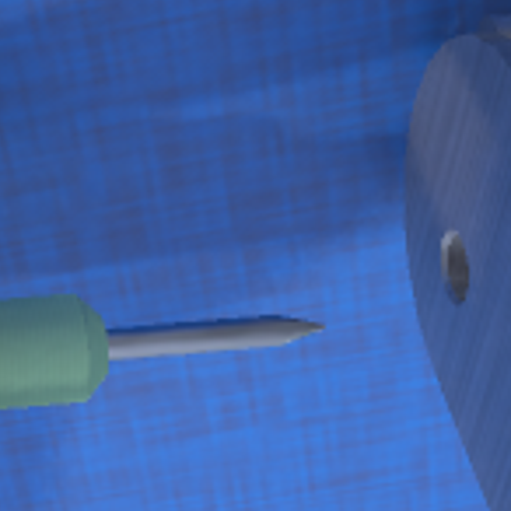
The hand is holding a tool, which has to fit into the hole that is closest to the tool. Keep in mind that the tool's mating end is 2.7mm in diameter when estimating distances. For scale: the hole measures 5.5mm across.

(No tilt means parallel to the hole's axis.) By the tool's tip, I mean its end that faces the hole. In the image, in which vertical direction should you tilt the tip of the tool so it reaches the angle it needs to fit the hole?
Down

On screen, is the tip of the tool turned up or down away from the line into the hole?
up

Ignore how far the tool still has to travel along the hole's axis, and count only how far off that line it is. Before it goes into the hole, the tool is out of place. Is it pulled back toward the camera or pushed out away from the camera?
Pushed out

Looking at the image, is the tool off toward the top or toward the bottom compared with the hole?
It's off toward the bottom of the image.

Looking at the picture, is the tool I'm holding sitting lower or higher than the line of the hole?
lower

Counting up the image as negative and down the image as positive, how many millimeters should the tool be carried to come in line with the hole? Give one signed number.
-4.5 mm
